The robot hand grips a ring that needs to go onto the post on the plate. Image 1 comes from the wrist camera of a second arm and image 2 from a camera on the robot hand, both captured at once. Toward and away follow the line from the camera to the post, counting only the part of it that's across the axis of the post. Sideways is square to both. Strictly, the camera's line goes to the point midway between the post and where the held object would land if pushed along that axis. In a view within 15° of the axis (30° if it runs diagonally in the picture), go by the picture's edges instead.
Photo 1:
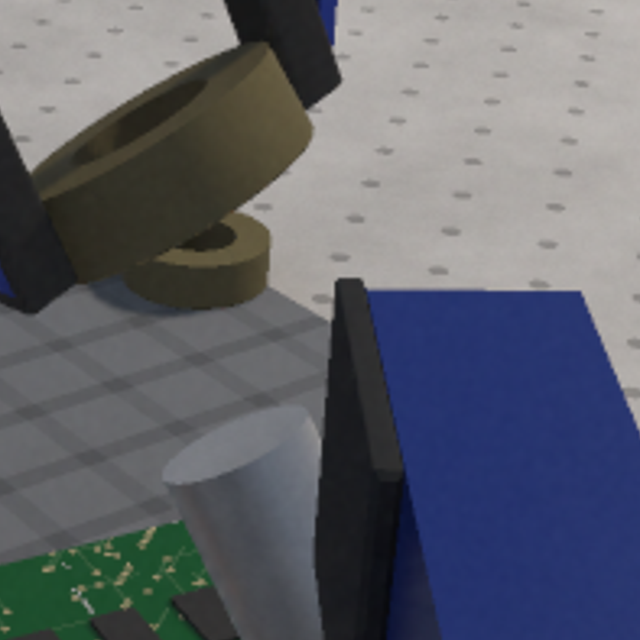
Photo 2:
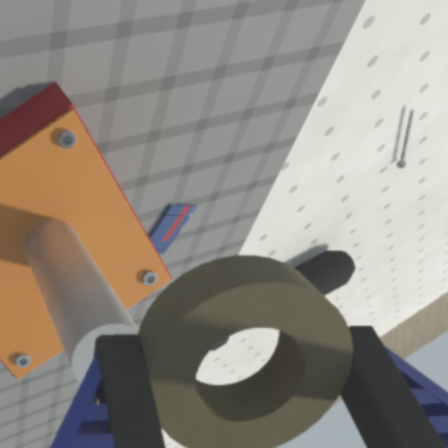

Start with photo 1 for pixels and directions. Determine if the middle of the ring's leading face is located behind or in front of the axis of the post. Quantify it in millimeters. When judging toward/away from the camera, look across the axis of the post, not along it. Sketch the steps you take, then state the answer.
Photo 1: leading end at (185, 203), post at (234, 444)
Photo 2: leading end at (228, 342), post at (110, 358)
Let g be the gap along the axis, d the offset away from photo 1's camera, and s the offset to the right in photo 1
s ≈ 5.8 mm
In photo 1 it looks 25.1 mm out along the axis: 0.96 g + 0.28 d = 25.1
In photo 2 it looks 18.2 mm across the axis (right is positive): 0.78 d + 0.63 s = 18.2
Solving: g = 20.7 mm, d = 18.6 mm
So: 18.6 mm behind
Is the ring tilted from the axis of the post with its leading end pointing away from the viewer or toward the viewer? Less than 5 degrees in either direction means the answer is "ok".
ok
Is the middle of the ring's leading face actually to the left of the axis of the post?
no
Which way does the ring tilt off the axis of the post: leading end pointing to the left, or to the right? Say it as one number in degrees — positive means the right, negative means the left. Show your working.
Leading end at (185, 203)
10 mm back along its center line: (136, 121)
If it were straight, that would be at (145, 116)
The difference has a component of 9.9 px to the left
At about 9.74 px/mm, that's 9.9 / 9.74 = 1.0 mm
Its tail end leans asin(1.0 / 10) = 6° that way, so its leading end points to the right
So: +6
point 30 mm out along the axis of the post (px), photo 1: (104, 168)
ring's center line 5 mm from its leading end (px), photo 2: (239, 358)
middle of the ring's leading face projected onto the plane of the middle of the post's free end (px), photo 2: (180, 287)
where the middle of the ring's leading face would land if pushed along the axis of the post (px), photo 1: (264, 376)
